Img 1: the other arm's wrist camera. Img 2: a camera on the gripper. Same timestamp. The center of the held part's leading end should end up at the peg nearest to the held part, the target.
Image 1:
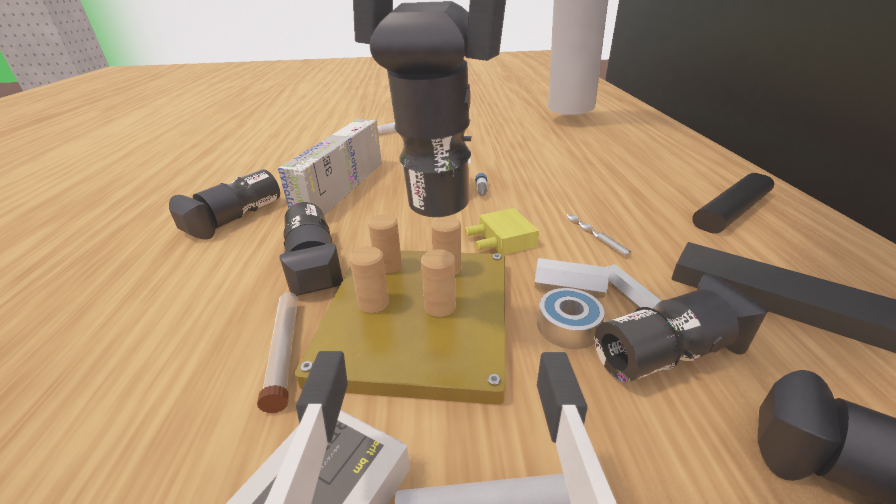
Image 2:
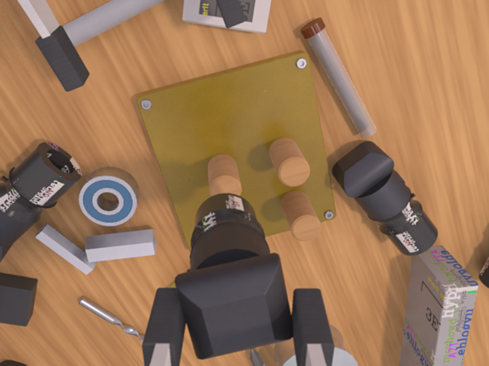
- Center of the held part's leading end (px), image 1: [439, 199]
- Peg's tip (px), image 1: [437, 257]
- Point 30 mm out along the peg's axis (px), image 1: [435, 208]
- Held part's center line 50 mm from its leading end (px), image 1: [430, 99]
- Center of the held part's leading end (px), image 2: [225, 221]
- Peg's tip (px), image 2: [225, 191]
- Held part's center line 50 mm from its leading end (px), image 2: [232, 271]
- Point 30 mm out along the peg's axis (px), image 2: [229, 216]
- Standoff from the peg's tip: 35.0 mm
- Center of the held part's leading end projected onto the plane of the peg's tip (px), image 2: [221, 191]
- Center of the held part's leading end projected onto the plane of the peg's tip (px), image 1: [441, 258]
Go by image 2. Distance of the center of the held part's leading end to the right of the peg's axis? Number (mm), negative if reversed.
-2.1
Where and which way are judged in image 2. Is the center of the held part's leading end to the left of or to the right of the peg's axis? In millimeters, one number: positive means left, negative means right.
2.1
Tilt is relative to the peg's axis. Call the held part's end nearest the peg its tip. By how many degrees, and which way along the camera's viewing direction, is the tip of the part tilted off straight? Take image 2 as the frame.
7° away from the camera
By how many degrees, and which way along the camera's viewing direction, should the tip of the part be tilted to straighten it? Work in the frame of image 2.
7° toward the camera
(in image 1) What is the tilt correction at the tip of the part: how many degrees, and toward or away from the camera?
7° toward the camera
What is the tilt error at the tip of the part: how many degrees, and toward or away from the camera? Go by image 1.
7° away from the camera
